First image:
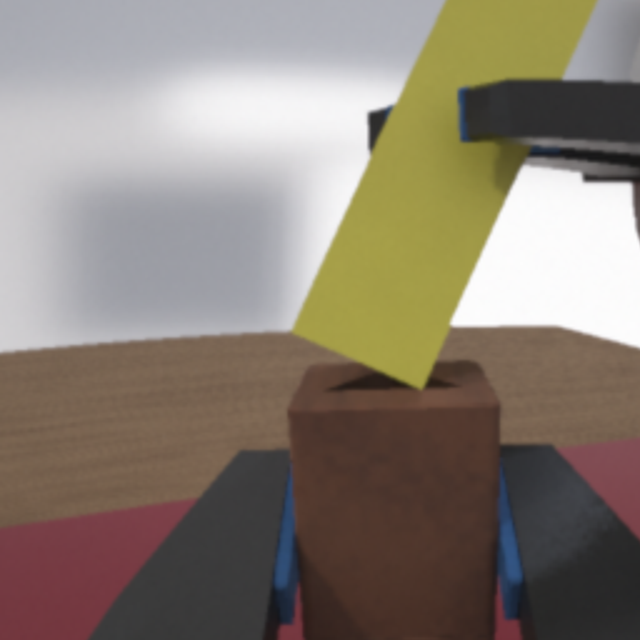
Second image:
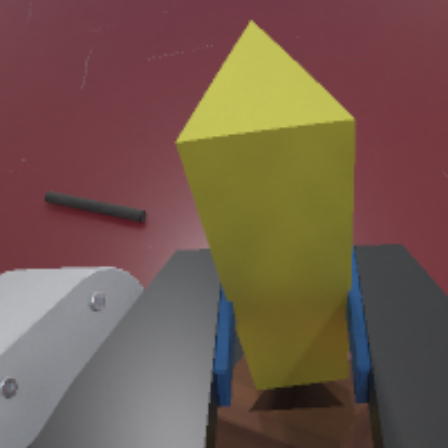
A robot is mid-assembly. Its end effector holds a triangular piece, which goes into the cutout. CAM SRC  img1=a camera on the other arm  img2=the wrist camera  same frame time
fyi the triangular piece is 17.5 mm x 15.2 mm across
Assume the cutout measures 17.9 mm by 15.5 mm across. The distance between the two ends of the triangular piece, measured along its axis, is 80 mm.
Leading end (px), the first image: (355, 360)
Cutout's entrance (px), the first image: (393, 380)
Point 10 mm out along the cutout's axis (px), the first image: (391, 304)
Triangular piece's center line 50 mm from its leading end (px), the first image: (509, 25)
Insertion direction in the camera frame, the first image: [0.03, 0.93, 0.37]
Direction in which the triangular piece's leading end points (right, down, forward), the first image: [-0.40, 0.90, 0.17]
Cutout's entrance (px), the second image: (294, 389)
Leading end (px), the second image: (298, 359)
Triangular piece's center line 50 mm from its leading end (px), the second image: (281, 233)
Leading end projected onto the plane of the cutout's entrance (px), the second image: (299, 371)
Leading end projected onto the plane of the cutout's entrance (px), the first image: (356, 384)

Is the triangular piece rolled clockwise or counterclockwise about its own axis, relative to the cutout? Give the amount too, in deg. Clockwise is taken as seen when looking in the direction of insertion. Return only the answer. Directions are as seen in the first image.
Counterclockwise, 2°

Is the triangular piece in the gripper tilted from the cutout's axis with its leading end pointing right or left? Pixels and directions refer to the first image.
Left

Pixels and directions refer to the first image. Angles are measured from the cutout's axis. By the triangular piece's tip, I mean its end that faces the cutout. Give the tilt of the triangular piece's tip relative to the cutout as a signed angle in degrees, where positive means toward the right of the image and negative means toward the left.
-26°

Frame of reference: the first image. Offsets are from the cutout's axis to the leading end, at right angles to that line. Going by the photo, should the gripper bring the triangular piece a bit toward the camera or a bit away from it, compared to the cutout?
A bit away from the camera, 1 mm.

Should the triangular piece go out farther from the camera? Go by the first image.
Yes

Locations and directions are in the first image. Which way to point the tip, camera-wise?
Away from the camera.

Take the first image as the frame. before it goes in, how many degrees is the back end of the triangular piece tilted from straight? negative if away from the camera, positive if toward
-11°

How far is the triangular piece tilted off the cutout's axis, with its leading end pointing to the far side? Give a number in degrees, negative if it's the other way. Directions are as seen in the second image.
28

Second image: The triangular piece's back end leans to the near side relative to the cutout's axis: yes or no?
Yes
